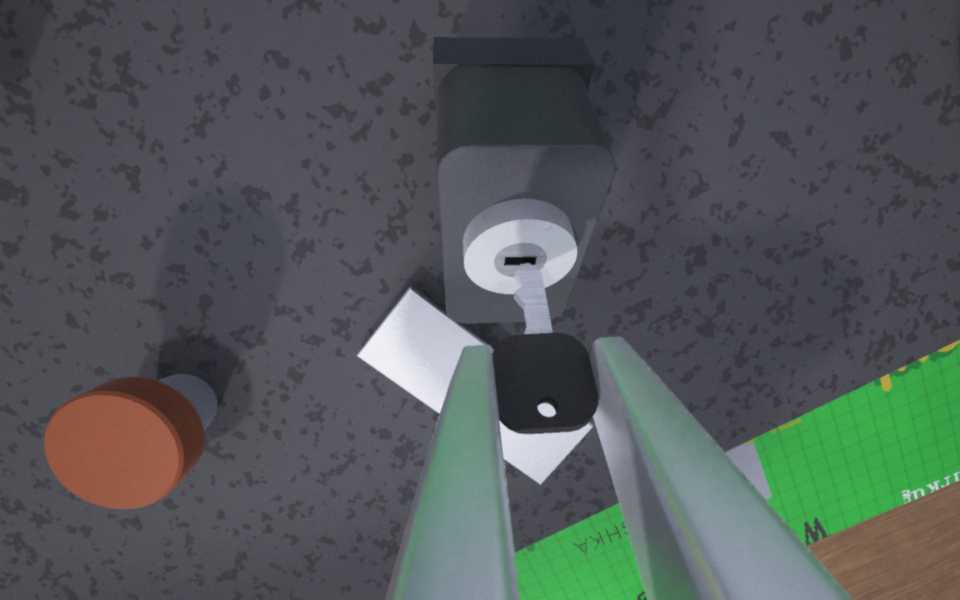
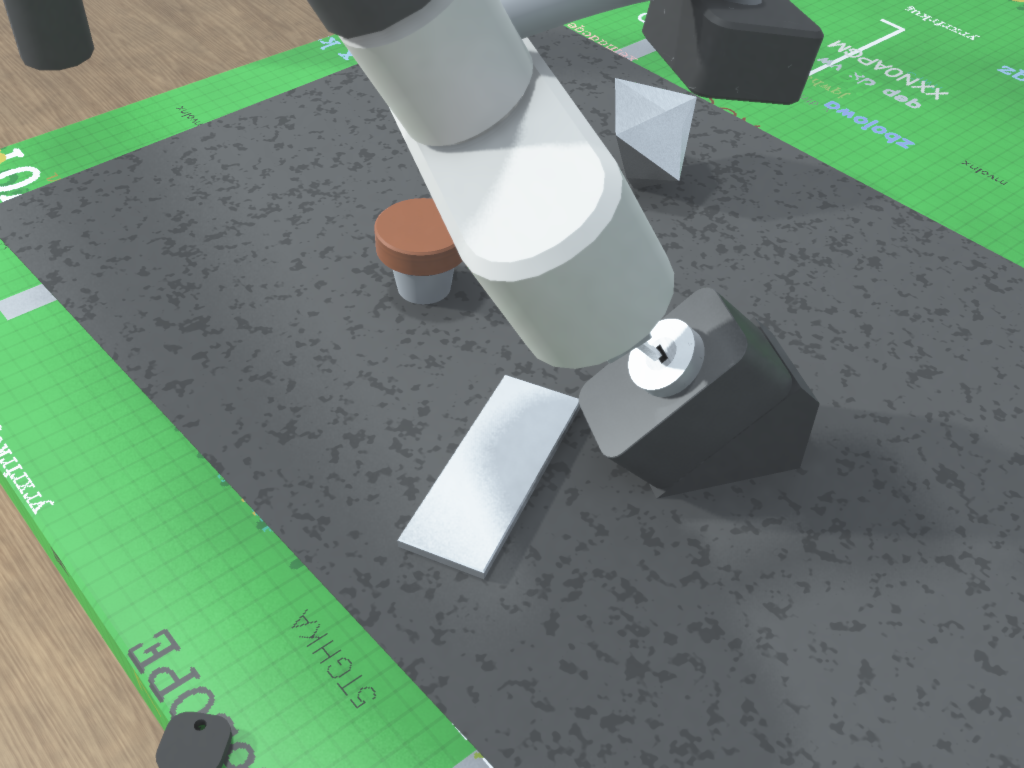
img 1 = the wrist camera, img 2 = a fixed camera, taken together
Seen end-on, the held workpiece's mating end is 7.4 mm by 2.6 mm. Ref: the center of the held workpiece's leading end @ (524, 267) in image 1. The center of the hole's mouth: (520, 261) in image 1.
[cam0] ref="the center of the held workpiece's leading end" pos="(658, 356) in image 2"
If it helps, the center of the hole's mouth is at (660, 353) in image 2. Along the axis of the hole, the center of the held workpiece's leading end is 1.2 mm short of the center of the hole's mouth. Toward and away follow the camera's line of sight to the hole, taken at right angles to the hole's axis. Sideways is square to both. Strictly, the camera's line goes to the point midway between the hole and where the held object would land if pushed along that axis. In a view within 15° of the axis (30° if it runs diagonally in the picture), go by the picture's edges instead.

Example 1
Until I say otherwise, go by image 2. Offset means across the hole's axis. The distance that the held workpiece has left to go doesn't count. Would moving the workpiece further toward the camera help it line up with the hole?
No
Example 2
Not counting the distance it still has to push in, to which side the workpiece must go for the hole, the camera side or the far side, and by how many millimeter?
To the far side, 1 mm.
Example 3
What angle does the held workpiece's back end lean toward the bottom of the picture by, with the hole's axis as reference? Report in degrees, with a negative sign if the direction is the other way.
0
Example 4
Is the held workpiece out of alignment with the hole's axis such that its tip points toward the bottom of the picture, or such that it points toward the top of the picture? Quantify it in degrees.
0 degrees
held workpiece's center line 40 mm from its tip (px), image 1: (549, 425)
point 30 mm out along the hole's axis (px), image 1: (536, 370)
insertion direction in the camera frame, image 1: [-0.05, -0.82, 0.57]
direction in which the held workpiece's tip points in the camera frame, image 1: [-0.05, -0.82, 0.57]
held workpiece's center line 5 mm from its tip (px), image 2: (650, 350)
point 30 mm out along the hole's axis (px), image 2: (612, 317)
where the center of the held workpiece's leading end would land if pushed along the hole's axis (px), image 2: (659, 357)
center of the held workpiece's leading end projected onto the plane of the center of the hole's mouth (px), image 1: (524, 263)
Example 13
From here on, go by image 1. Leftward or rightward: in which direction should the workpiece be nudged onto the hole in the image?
Leftward
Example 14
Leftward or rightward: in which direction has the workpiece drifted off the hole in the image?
Rightward
